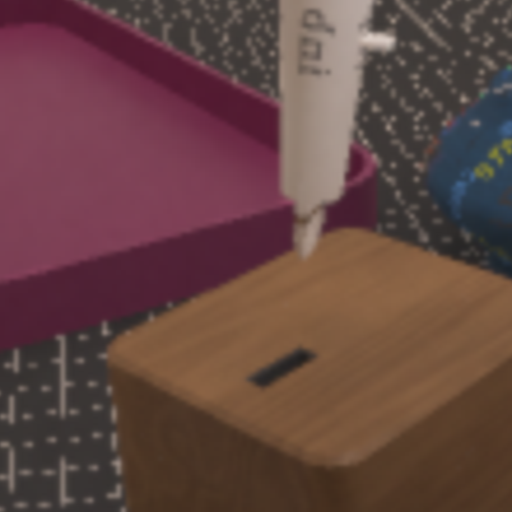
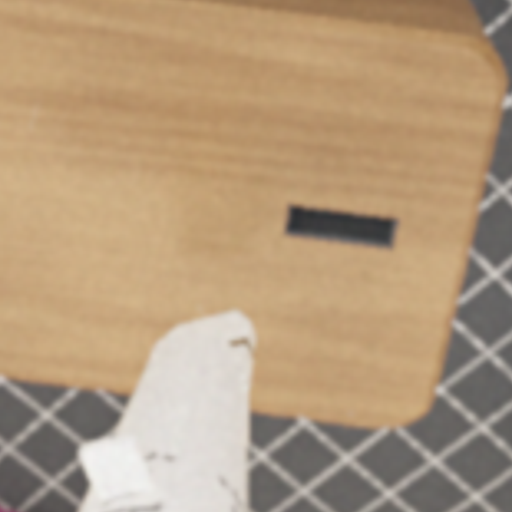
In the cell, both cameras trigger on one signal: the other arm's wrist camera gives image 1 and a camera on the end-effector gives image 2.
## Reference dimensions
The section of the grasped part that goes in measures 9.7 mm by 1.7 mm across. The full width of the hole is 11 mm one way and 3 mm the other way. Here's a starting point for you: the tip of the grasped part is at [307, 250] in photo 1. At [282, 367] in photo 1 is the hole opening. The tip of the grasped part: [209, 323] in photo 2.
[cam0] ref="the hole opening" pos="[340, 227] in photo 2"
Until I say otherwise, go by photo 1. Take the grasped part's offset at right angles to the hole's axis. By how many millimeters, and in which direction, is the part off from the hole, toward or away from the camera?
13.5 mm away from the camera
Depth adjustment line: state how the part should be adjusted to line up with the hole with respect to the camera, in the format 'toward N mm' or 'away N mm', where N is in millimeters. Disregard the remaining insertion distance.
toward 13.5 mm
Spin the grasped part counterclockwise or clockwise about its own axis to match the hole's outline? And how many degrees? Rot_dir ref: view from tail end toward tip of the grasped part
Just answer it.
Clockwise, 26°
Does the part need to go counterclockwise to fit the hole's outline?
No
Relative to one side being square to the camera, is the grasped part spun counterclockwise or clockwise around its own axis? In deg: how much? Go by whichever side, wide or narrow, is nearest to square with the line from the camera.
Can't tell exactly from this view: somewhere between 42° clockwise and 10° clockwise. A closer look or another angle would help.
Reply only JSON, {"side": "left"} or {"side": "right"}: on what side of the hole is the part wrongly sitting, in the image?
{"side": "right"}
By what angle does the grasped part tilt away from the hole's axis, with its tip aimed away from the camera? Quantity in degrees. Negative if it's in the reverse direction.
+1
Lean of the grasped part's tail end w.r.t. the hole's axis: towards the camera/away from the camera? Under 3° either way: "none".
none
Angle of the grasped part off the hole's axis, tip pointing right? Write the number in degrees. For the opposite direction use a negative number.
-5
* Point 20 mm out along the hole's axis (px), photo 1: [276, 240]
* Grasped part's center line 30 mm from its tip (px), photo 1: [322, 56]
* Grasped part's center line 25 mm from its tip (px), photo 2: [173, 484]
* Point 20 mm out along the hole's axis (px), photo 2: [351, 335]
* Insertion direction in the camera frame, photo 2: [0.07, -0.37, 0.93]
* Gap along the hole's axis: 11.8 mm
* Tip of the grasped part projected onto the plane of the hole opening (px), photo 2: [216, 261]
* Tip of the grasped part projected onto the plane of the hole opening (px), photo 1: [310, 320]
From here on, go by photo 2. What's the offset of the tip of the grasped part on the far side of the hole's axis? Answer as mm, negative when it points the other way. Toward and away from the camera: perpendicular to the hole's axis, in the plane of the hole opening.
+4.6
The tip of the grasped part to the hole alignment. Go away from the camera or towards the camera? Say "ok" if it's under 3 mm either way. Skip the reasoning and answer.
Towards
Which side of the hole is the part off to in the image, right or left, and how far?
Left, 13.4 mm
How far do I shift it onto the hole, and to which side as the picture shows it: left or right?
13.4 mm to the right
